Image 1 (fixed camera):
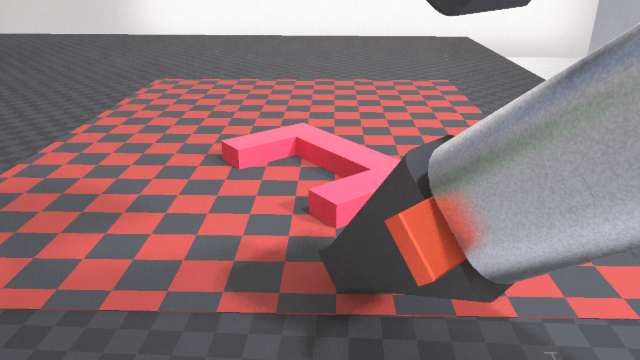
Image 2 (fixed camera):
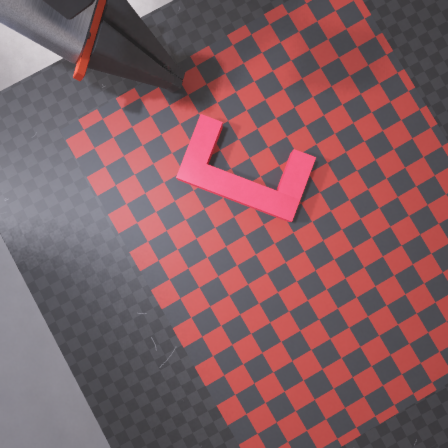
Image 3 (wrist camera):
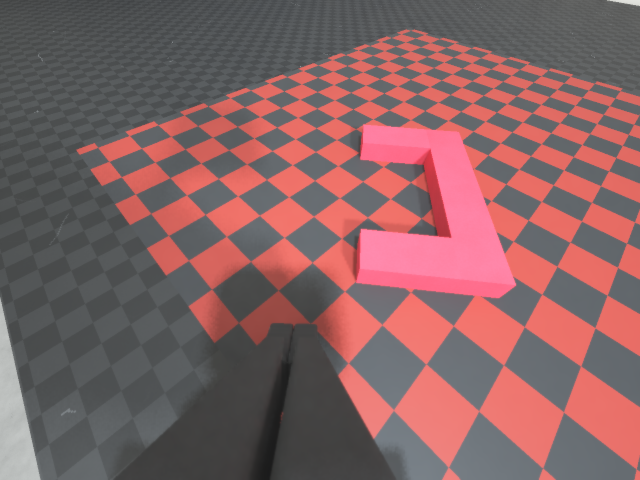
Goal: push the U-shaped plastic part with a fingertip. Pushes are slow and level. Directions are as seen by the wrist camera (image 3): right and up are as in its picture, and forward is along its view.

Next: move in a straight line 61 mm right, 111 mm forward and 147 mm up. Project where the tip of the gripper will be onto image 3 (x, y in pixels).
[380, 114]

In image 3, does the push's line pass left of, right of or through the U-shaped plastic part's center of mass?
Left of it

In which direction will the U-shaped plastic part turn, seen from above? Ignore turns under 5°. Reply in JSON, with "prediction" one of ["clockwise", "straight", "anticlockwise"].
{"prediction": "clockwise"}

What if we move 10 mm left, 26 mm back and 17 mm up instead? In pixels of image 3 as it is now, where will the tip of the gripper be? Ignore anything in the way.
[252, 322]

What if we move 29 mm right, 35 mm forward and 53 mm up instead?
[353, 220]

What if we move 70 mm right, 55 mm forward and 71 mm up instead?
[416, 194]
